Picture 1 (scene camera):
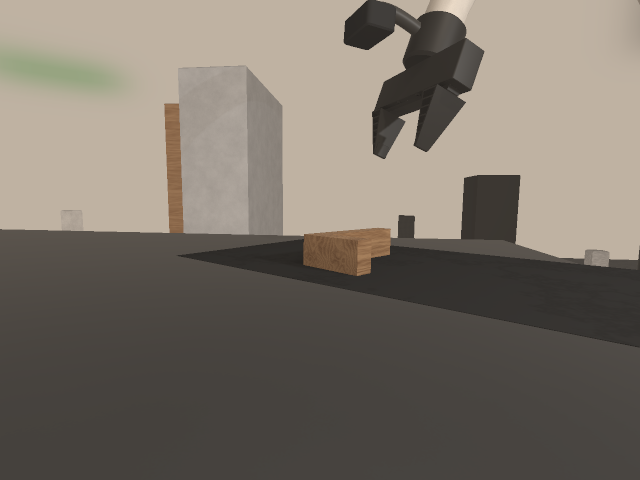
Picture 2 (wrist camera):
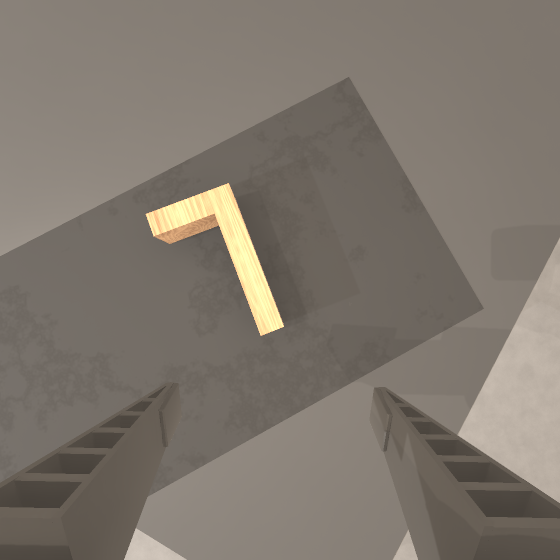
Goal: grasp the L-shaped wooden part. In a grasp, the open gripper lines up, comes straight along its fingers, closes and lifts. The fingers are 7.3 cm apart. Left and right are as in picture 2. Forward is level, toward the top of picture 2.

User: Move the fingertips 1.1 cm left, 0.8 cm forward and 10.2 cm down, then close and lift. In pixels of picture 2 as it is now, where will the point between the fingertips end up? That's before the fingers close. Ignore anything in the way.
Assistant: (262, 338)

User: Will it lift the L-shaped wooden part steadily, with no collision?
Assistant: No
